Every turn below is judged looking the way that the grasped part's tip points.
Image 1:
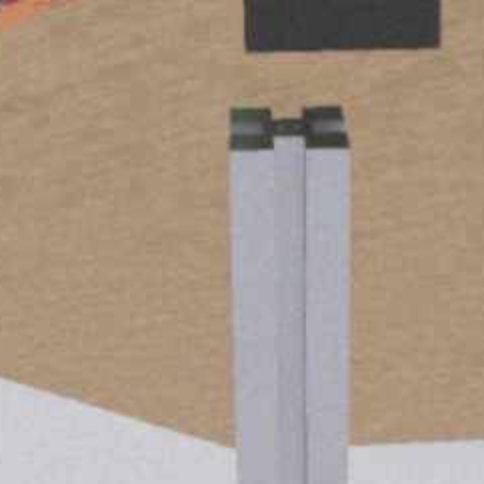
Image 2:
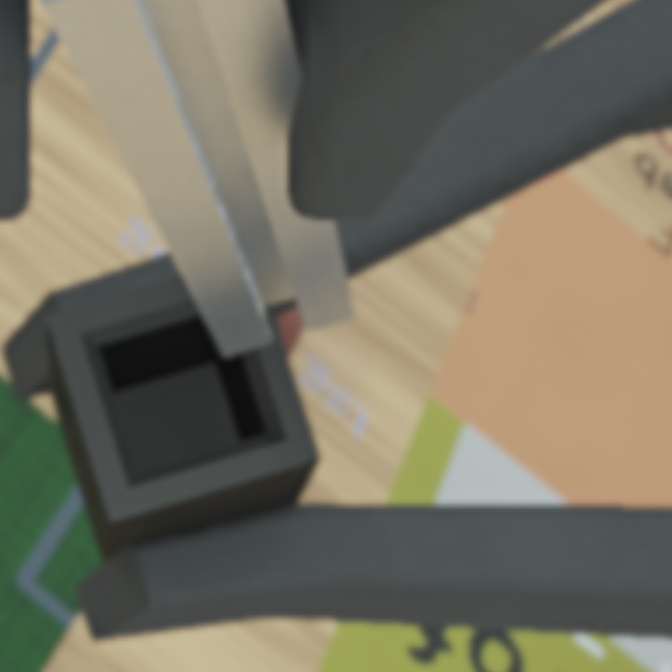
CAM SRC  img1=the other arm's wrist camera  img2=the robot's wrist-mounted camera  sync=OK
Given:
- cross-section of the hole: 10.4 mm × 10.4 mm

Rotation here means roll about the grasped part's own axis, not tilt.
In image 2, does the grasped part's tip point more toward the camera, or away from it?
away

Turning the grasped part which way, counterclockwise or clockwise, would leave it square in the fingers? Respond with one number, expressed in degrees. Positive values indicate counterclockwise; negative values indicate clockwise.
-15

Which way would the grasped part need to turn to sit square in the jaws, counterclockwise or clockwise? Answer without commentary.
clockwise
